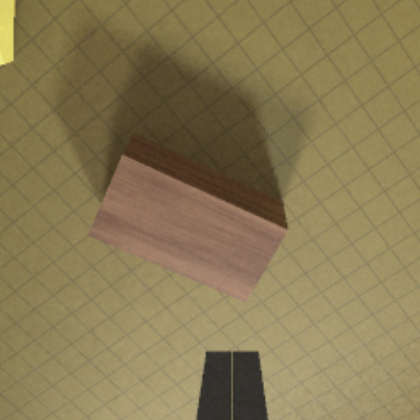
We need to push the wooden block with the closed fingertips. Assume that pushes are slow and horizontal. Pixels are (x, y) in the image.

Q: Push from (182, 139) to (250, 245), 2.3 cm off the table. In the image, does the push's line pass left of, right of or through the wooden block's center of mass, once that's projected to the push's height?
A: Right of it

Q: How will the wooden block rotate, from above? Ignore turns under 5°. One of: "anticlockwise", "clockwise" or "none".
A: clockwise
